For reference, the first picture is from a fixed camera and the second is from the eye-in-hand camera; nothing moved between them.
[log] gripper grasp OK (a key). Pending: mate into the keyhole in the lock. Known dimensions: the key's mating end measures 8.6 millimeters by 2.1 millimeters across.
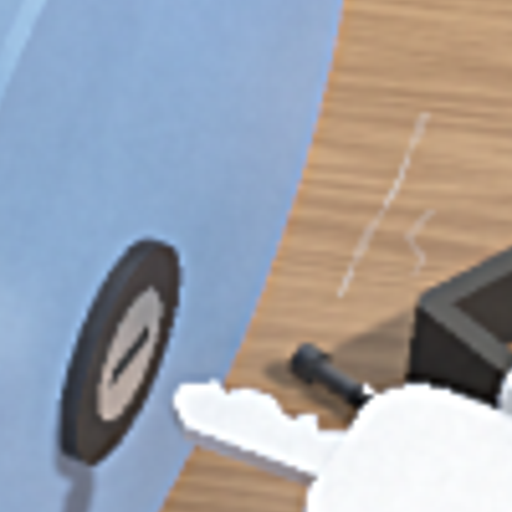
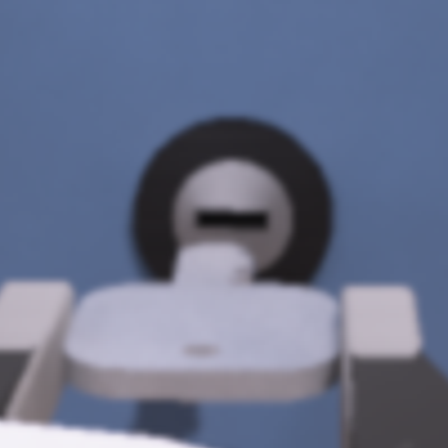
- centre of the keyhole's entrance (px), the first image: (129, 355)
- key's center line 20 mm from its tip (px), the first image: (350, 463)
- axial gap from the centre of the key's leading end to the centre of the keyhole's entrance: 6.5 mm
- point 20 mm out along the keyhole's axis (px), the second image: (224, 265)
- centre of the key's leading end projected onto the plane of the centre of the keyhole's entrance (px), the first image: (122, 378)
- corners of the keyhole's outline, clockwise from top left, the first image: (149, 321), (147, 339), (109, 389), (111, 371)

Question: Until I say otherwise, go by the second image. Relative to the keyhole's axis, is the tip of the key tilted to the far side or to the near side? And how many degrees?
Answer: 0°
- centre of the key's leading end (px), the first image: (177, 399)
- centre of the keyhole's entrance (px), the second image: (232, 219)
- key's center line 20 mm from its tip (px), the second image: (210, 302)
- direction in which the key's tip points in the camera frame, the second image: [0.01, -0.30, 0.95]
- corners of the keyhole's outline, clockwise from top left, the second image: (195, 208), (269, 209), (269, 230), (195, 229)
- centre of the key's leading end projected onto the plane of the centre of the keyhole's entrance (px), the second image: (221, 237)
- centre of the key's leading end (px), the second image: (218, 251)
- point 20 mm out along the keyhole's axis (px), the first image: (301, 419)

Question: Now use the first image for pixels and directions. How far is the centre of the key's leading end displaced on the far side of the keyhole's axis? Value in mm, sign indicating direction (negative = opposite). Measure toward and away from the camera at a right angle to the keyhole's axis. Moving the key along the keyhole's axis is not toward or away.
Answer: 0.6
